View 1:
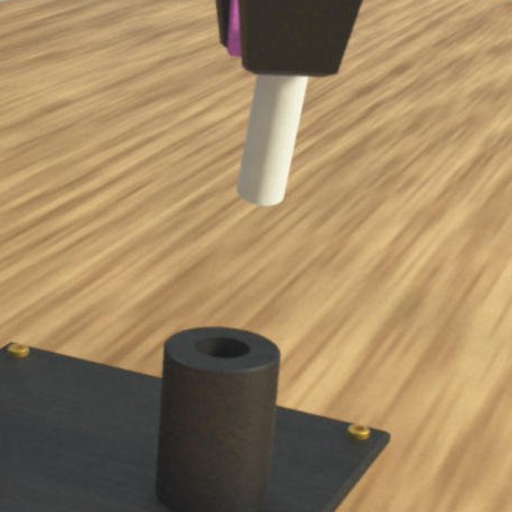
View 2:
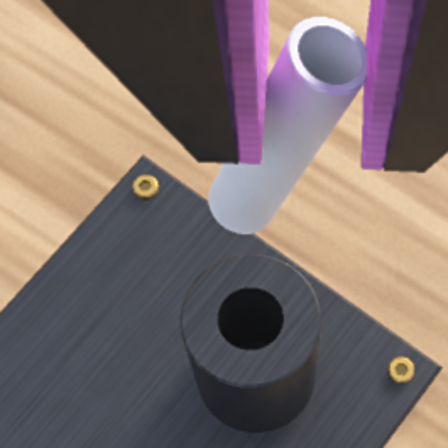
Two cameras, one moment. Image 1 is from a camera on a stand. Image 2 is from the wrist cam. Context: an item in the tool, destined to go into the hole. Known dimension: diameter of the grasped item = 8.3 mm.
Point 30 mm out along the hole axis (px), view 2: (241, 234)
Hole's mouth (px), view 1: (222, 347)
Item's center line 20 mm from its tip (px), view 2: (291, 119)
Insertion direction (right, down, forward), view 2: [-0.01, 0.31, 0.95]

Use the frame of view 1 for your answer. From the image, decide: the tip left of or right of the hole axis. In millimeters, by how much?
4.4 mm right
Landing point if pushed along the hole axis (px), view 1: (247, 346)

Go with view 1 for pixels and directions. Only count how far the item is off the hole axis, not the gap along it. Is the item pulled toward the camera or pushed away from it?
pushed
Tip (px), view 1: (259, 192)
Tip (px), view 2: (241, 202)
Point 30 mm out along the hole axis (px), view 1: (234, 186)
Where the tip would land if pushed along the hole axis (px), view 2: (250, 289)
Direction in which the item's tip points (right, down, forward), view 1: [-0.17, 0.78, 0.60]
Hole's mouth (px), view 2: (250, 318)
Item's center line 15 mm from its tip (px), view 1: (274, 117)

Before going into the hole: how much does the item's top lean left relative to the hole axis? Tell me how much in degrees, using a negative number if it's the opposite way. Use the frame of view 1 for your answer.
-5.1

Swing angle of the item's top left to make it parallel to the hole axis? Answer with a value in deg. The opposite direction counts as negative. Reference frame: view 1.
5.1

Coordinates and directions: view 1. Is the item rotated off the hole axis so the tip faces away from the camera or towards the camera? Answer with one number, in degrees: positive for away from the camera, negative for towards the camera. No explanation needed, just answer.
16.7

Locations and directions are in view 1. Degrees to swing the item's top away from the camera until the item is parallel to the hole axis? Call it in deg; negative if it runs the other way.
16.7
